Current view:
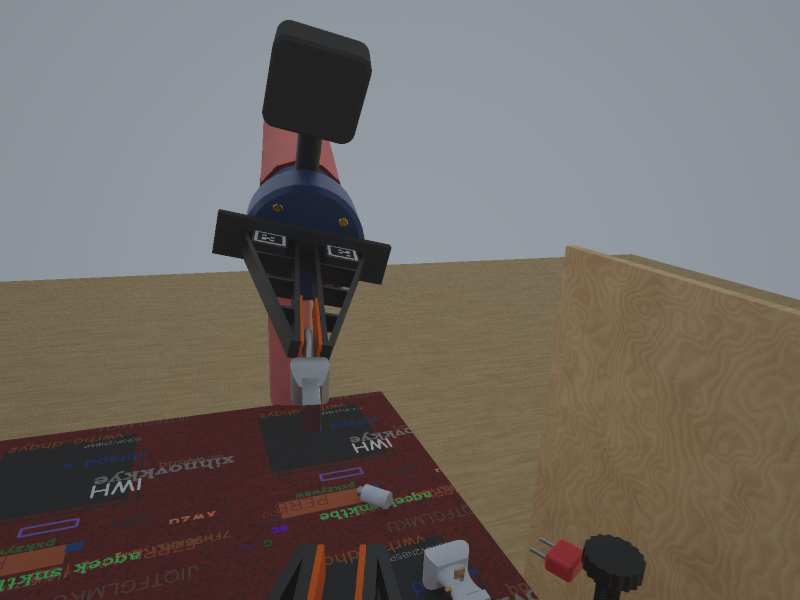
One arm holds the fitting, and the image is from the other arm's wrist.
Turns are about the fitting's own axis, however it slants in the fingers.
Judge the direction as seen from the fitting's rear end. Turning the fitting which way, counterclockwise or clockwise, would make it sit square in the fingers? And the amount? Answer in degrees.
counterclockwise, 12 degrees
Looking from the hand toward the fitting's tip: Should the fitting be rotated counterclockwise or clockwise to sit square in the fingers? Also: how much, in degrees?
counterclockwise, 12 degrees
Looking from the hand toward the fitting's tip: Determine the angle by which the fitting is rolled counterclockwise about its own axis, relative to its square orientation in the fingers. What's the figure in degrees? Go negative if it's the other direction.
-12
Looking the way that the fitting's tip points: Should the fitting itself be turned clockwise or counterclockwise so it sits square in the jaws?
counterclockwise
